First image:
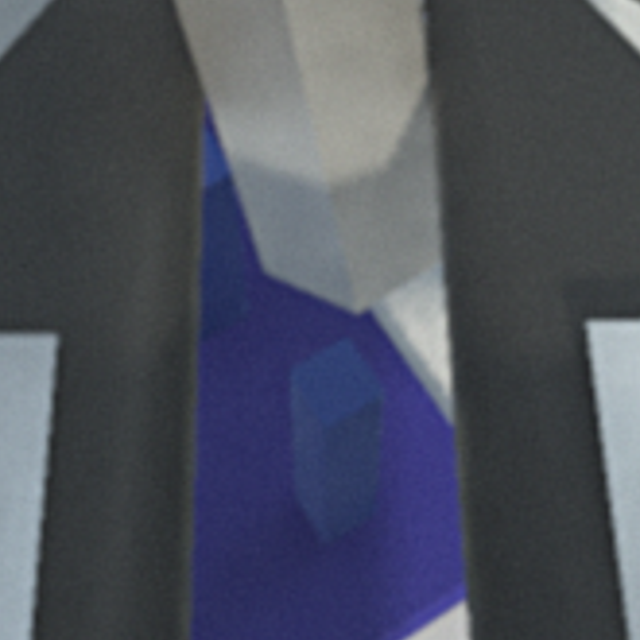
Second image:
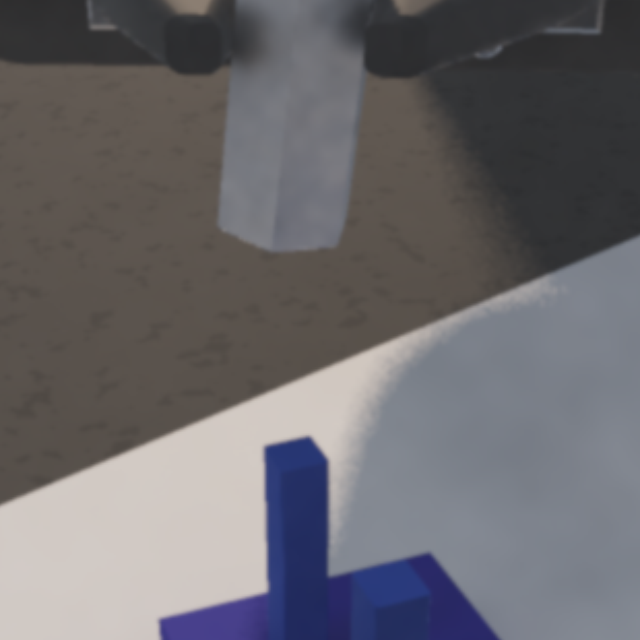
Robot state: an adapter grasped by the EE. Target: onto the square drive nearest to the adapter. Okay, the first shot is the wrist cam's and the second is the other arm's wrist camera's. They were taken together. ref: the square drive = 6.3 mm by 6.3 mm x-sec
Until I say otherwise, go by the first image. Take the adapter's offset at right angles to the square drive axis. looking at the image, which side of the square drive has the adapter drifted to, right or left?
right

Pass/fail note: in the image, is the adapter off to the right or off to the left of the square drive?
Off to the right

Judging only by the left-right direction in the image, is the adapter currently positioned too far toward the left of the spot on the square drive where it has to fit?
No

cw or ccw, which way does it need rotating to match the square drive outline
ccw

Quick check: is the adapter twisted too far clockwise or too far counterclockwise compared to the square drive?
clockwise

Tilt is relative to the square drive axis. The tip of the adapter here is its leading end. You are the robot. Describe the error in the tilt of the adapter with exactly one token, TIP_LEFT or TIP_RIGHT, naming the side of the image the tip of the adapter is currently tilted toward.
TIP_RIGHT

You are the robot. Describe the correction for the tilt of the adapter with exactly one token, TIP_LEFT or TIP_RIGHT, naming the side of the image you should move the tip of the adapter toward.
TIP_LEFT

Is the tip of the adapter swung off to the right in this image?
Yes.
